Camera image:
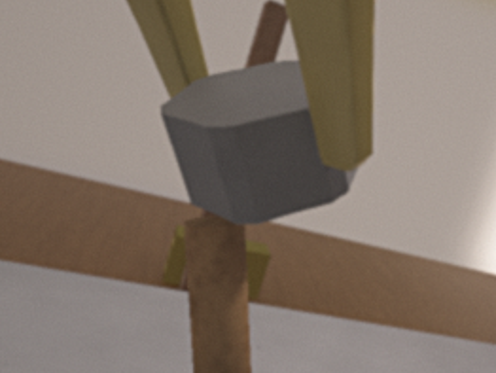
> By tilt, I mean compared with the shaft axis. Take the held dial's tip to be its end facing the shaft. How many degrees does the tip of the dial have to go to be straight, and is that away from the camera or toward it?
19°, toward the camera

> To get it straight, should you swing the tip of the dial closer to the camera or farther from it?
closer

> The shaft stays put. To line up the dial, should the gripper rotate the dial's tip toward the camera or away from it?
Rotate the tip 19° toward the camera.

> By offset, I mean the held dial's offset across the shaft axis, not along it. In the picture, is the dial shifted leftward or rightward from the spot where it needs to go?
It's shifted rightward.

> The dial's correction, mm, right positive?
-10 mm

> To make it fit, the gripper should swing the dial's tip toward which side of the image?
Left

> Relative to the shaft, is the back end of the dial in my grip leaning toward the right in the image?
No
